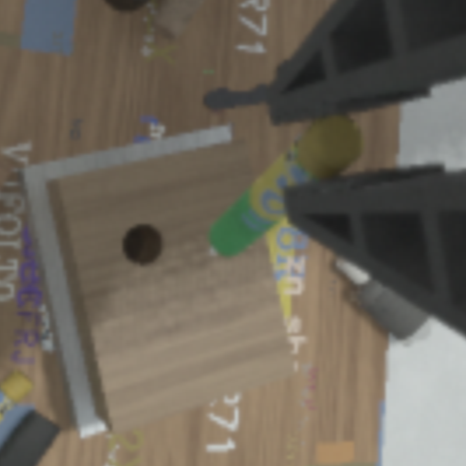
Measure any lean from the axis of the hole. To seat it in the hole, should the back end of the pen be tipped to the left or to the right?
right
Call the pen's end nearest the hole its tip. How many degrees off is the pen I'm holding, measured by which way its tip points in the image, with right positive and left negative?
3°
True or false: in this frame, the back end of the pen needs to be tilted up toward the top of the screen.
False
